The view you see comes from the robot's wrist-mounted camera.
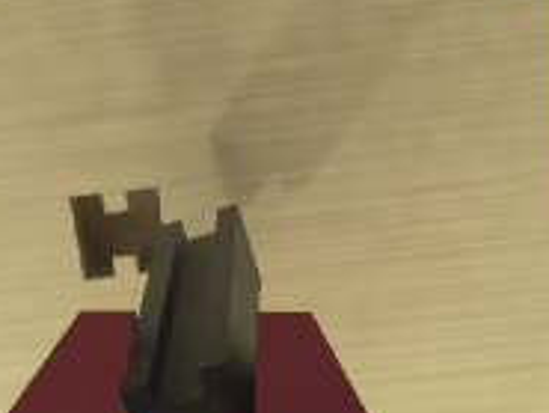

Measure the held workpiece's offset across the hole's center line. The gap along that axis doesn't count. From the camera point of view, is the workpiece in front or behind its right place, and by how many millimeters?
In front, 4.0 mm
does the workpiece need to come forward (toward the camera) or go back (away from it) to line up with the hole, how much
back, 4.0 mm
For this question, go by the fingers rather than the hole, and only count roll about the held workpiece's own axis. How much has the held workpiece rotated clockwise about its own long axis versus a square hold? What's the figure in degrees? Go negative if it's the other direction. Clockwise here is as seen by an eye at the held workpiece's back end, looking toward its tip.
-16
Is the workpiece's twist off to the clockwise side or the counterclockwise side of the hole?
counterclockwise
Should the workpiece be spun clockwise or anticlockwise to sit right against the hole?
clockwise
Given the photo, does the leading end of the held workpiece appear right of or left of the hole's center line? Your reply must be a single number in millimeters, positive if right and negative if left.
11.4
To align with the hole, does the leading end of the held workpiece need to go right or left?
left
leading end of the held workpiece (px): (211,251)
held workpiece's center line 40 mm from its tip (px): (193,386)
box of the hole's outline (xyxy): [72, 189, 167, 278]
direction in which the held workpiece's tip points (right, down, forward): [0.02, -0.41, 0.91]
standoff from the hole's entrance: 10.1 mm
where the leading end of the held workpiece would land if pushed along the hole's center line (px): (214,226)
